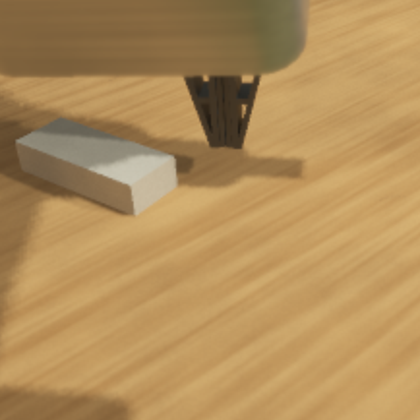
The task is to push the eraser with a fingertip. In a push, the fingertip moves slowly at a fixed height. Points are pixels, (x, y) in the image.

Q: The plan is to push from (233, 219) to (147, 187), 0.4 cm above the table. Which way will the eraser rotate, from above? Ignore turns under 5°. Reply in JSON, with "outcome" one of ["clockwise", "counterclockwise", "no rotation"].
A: {"outcome": "no rotation"}

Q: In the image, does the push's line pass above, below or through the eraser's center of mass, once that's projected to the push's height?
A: Through it

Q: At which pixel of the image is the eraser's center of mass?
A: (95, 163)

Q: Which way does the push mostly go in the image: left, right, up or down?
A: left
